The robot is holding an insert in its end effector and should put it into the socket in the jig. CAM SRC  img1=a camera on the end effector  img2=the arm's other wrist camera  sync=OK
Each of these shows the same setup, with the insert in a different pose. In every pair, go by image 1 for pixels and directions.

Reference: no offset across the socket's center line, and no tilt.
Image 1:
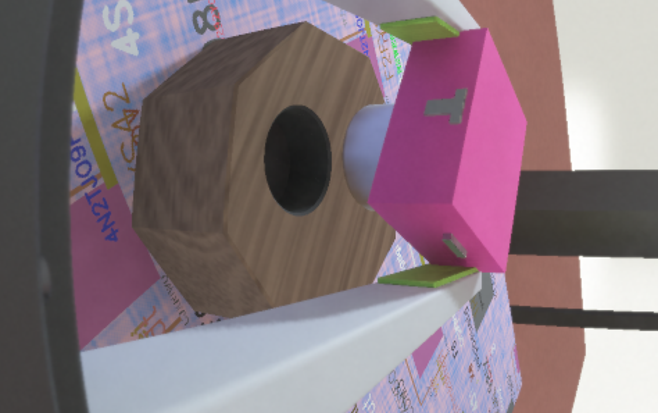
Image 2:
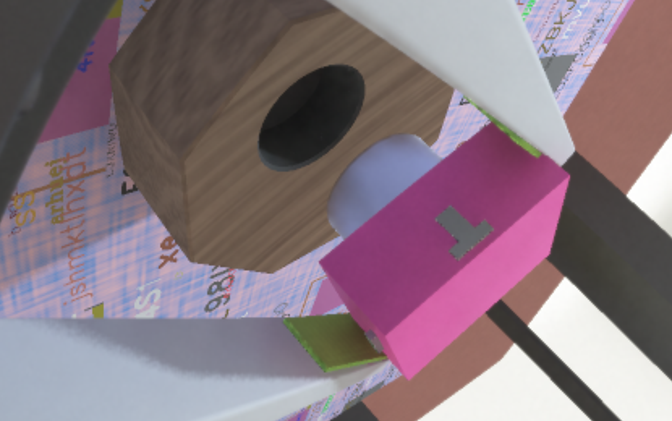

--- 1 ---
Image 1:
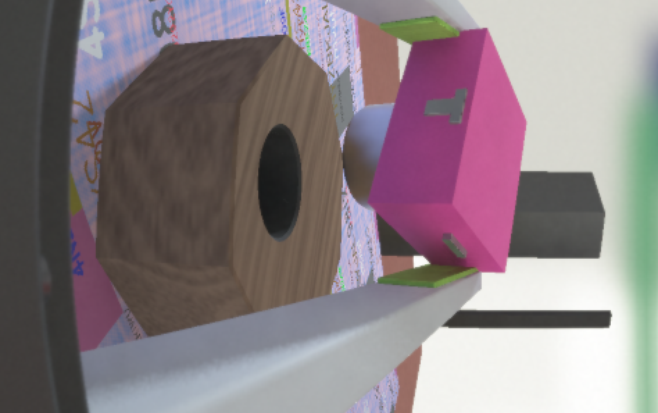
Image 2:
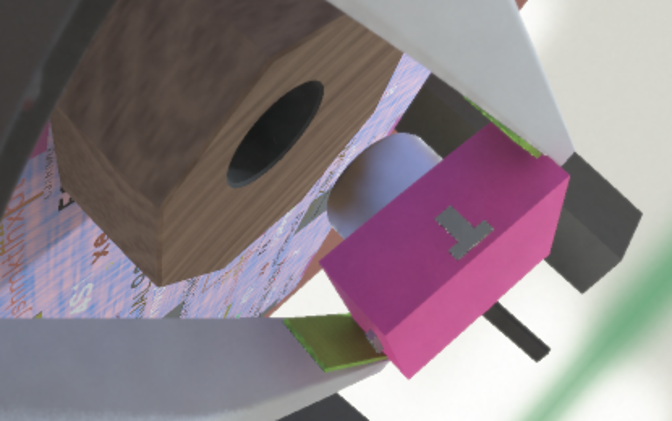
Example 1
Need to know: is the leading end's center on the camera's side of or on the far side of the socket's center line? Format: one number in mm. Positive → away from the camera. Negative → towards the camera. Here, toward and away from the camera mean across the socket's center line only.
+2.3
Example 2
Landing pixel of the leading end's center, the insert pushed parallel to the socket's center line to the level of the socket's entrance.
[284, 158]

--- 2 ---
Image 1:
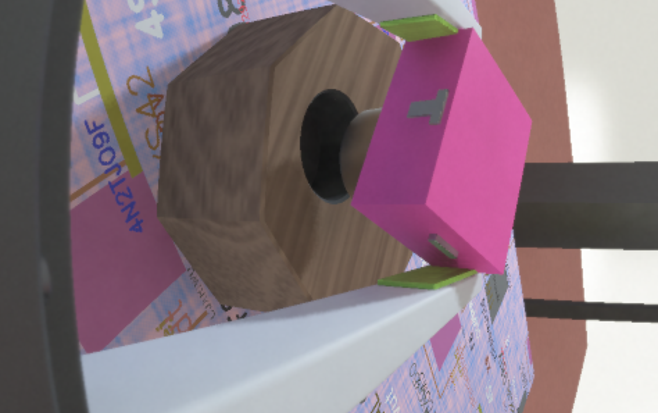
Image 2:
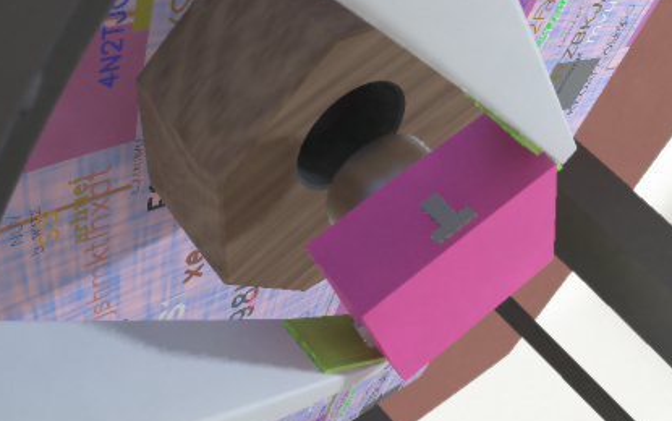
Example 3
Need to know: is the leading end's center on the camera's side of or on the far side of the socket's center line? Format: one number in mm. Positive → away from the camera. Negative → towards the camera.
+2.3
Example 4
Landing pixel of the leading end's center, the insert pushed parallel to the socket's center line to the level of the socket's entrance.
[339, 162]

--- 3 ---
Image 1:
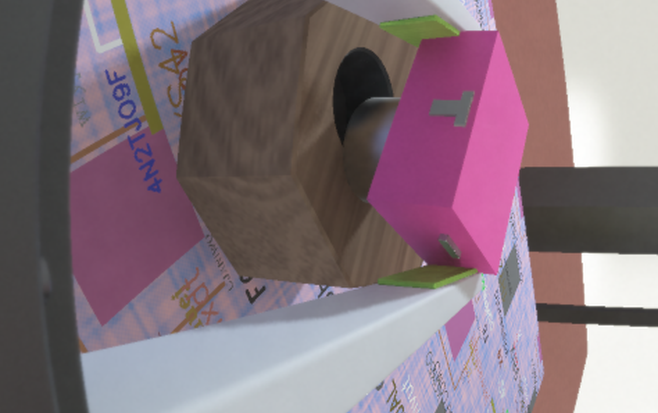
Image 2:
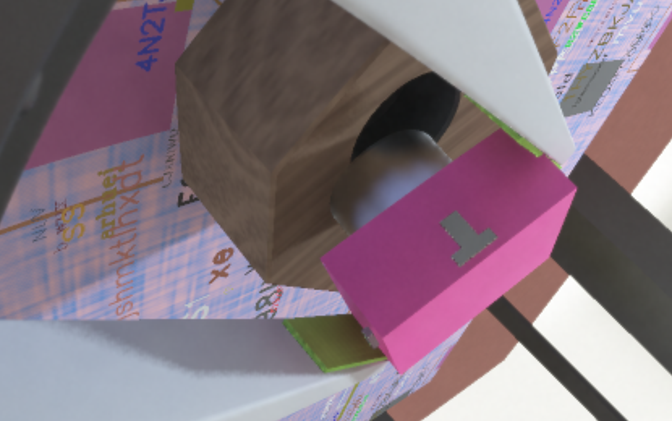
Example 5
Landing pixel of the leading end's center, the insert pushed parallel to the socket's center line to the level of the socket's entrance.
[366, 150]

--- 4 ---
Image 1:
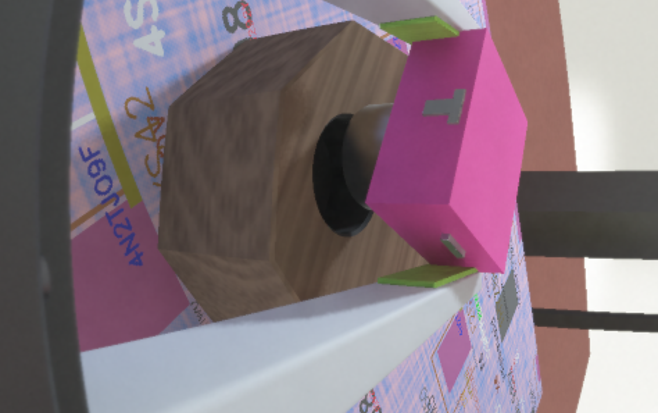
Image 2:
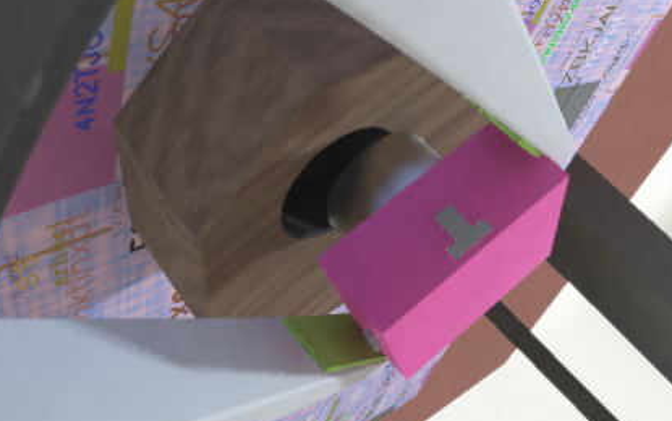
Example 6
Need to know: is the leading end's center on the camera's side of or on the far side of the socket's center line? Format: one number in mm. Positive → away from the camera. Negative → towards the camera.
+7.3
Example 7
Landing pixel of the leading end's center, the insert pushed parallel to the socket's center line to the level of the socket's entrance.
[362, 157]

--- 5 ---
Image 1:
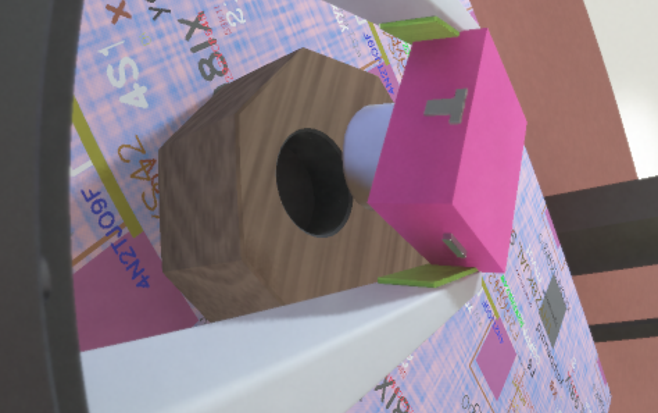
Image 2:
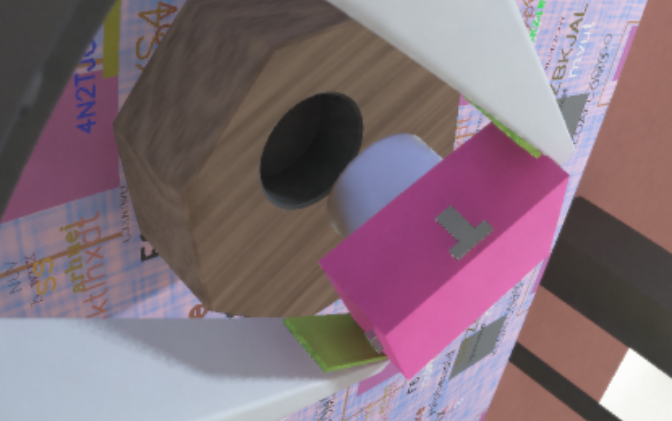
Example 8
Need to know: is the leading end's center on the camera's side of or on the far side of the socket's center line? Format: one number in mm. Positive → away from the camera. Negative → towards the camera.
+0.7
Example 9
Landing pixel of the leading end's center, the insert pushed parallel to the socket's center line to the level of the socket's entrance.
[316, 172]
